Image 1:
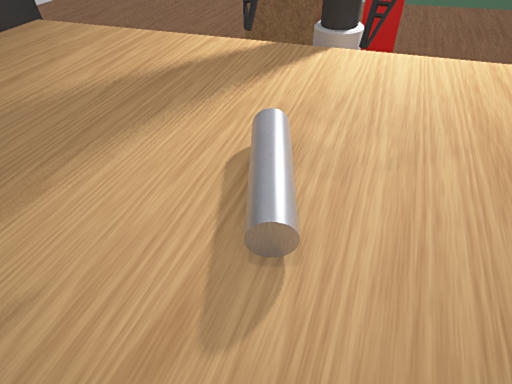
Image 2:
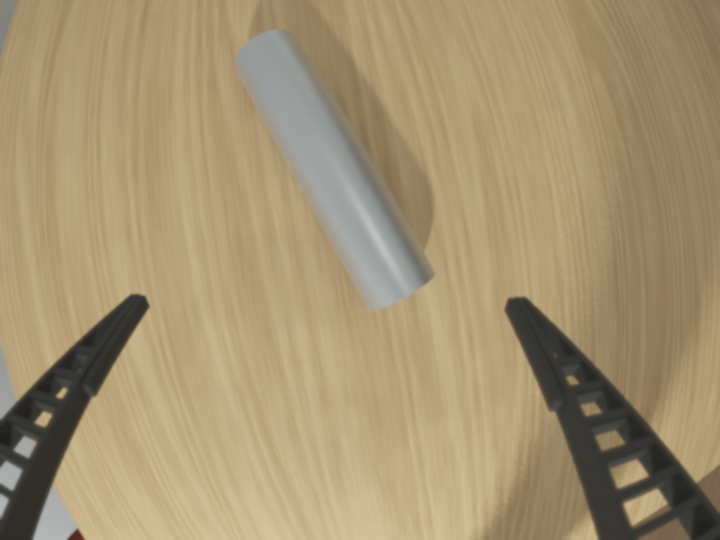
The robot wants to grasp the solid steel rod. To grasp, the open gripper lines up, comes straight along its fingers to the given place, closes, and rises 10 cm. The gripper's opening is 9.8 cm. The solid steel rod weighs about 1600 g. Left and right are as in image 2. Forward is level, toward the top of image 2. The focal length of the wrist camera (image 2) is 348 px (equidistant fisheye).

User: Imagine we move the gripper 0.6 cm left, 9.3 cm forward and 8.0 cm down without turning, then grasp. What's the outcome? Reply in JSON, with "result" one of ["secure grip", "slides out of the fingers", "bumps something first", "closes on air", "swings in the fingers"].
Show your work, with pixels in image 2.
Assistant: Open fingertips: (233, 98) and (421, 94)
Their height above the table: 3.6 cm
Way in: clear.
The fingers overlap it by 0.6 cm from their tips.
They meet a corner or a slope.
That's too steep for friction to hold.
Answer: {"result": "slides out of the fingers"}
